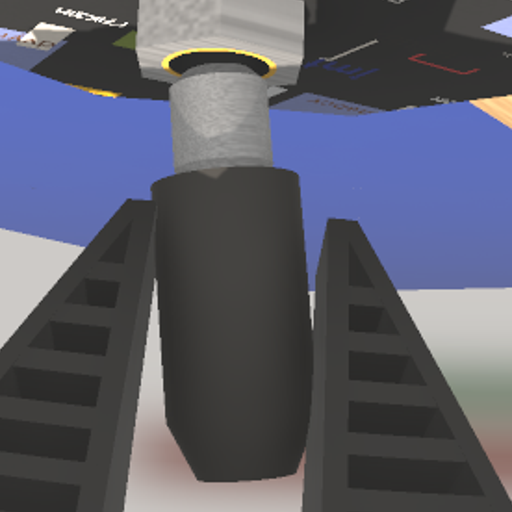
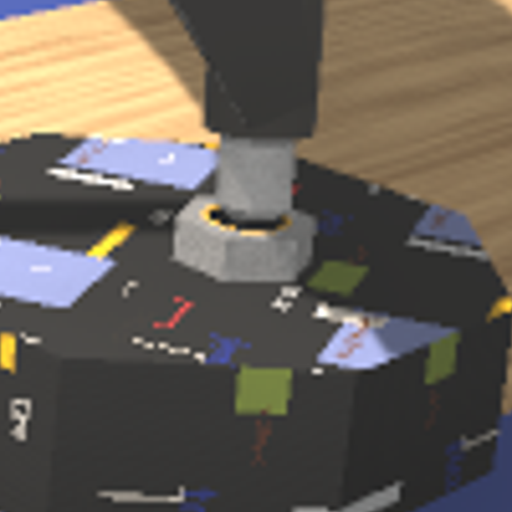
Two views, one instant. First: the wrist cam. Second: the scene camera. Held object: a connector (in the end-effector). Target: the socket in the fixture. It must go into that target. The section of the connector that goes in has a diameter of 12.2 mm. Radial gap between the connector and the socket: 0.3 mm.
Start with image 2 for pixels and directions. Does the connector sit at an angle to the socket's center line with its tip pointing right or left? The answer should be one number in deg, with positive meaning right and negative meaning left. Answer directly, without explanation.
+2
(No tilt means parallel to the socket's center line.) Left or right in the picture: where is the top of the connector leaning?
Left
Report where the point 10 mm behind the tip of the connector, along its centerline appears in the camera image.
(257, 153)
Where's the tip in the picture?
(252, 214)
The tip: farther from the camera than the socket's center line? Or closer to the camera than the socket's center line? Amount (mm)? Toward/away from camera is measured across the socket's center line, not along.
0.0 mm
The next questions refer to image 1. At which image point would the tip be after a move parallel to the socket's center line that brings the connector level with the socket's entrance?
(217, 68)
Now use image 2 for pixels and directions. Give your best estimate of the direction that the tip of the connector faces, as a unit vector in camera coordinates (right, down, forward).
[-0.07, 0.98, 0.21]
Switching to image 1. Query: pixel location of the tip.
(216, 73)
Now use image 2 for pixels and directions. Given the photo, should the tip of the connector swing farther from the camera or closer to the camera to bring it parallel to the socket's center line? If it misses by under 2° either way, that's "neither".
Farther
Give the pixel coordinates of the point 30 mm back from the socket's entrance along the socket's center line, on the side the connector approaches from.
(266, 38)
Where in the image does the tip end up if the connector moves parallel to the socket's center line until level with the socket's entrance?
(252, 218)
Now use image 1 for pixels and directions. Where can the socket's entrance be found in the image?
(219, 66)
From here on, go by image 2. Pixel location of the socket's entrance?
(246, 217)
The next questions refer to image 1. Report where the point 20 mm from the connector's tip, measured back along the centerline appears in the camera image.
(228, 231)
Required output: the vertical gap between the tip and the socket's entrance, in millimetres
0.6
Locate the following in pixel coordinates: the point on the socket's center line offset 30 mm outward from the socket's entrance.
(208, 308)
